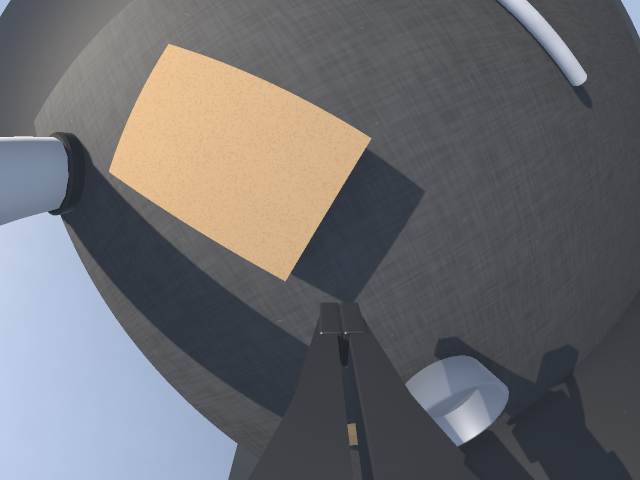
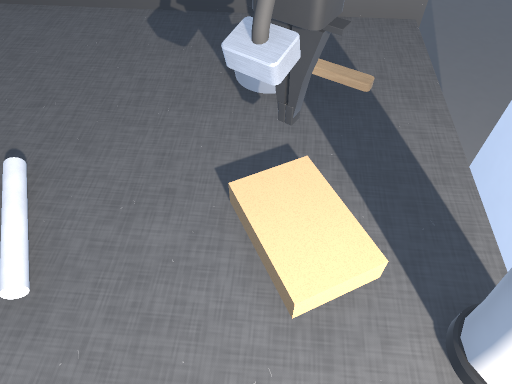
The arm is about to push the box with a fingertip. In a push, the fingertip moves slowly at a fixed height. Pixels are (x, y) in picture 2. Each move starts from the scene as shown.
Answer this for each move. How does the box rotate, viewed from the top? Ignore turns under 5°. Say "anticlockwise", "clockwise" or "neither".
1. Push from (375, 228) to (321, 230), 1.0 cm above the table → neither
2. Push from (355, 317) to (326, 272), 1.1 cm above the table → neither
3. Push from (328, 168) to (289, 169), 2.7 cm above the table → anticlockwise
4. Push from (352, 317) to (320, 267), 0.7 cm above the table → neither
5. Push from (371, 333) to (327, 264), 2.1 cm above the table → neither
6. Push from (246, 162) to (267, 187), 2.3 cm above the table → neither
